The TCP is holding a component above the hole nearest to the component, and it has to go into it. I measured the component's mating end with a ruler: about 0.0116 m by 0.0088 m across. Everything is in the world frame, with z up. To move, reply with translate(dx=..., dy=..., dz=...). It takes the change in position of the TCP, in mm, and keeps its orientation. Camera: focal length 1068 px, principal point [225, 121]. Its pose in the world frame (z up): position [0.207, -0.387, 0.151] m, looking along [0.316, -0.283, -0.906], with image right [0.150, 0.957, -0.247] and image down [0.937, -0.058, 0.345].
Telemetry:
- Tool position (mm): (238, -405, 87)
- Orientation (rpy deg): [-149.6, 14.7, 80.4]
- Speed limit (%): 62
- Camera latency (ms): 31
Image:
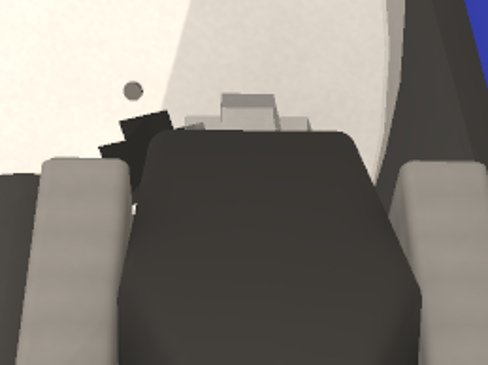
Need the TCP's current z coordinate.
87 mm

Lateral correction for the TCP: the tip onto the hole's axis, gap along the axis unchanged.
translate(dx=4, dy=-11, dz=0)

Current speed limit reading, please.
62%

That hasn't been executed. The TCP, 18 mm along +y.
translate(dx=0, dy=18, dz=0)
